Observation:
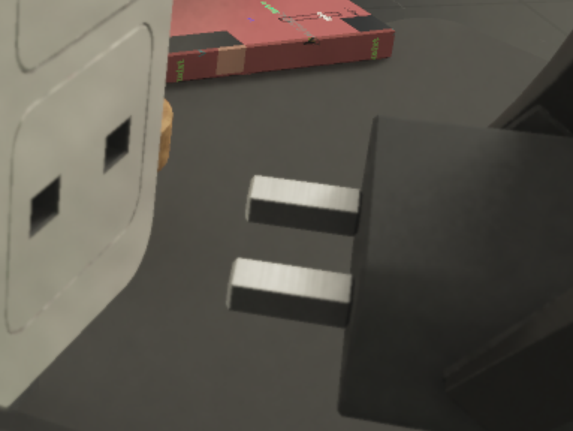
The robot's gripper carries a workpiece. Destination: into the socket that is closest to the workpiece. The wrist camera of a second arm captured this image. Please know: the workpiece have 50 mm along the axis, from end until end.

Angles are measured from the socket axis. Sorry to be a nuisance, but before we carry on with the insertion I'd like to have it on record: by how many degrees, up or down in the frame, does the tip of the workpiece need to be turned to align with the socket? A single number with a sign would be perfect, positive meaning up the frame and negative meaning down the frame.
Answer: +8°

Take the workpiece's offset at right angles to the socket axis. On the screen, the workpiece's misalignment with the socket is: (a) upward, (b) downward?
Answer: (b) downward

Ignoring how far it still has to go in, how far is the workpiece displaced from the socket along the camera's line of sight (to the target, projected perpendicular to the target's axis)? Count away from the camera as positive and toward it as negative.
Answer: +7.9 mm

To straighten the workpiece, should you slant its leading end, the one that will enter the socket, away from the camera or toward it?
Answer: away
